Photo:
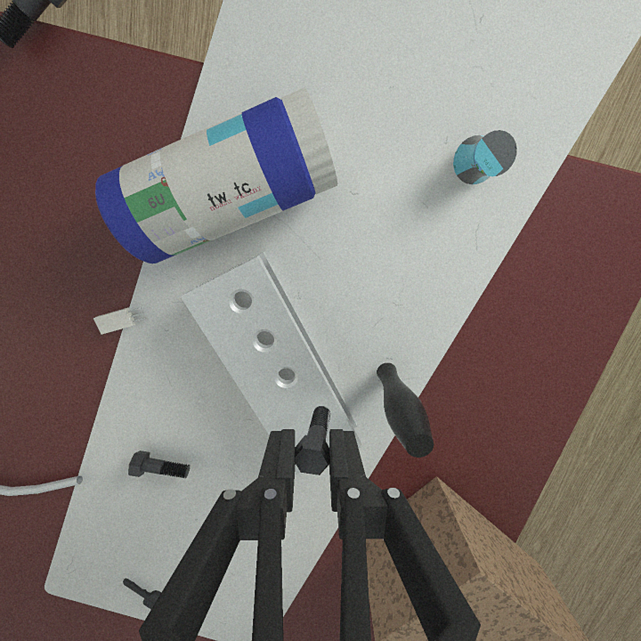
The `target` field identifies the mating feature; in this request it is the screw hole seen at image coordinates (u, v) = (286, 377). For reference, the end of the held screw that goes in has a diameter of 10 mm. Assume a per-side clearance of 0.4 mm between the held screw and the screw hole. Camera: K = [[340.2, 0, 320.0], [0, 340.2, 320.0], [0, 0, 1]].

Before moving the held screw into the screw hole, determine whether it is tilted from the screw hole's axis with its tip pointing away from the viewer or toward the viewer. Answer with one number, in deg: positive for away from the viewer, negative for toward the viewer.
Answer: -0.9
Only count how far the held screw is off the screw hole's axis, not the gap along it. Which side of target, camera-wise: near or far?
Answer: Far.
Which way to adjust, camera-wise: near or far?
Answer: Near.
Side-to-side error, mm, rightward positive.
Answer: 22.4 mm
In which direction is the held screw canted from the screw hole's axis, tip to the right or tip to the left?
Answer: Right
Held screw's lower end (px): [322, 412]
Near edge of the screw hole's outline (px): [286, 369]
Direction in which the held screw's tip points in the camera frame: [0.14, -0.30, 0.94]
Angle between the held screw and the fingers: 10.1°
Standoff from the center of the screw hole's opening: 18.7 mm
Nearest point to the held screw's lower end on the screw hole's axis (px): [283, 393]
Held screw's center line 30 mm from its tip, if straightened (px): [323, 447]
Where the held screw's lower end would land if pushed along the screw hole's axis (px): [321, 395]
